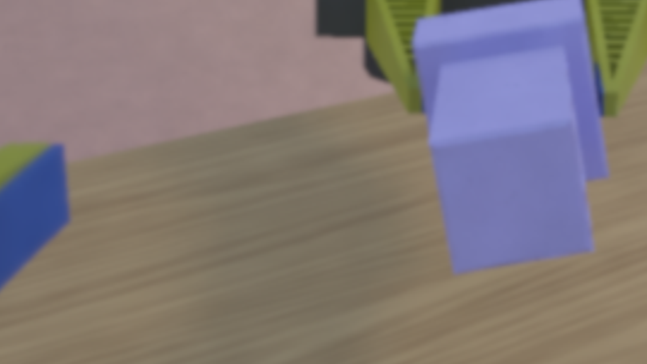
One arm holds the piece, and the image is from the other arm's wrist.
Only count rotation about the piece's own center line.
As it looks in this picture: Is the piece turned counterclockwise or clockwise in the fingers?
Counterclockwise
